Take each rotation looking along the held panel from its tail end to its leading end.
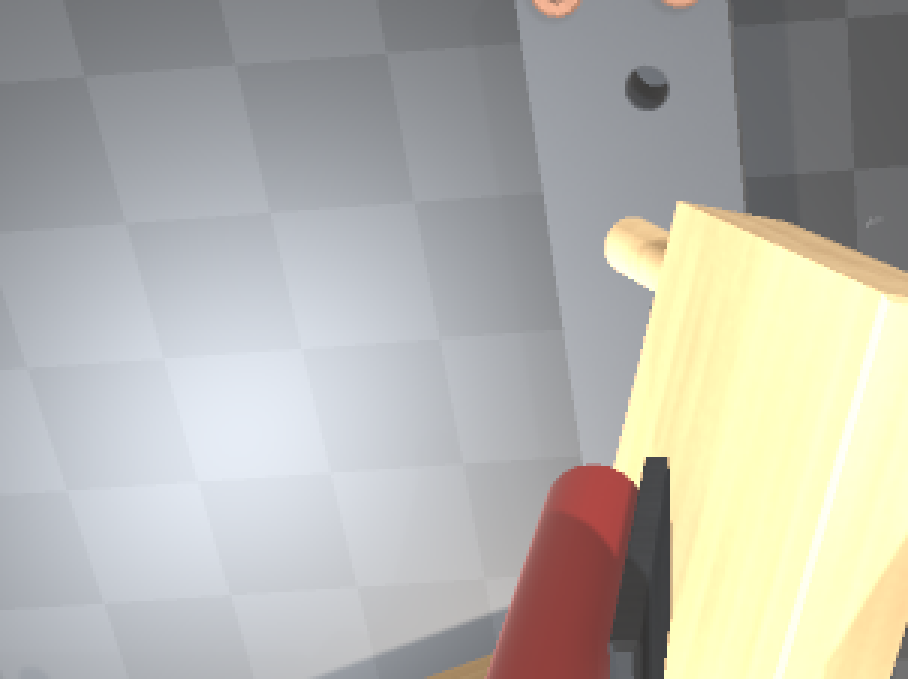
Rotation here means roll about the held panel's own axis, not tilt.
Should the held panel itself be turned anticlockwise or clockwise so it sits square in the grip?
anticlockwise
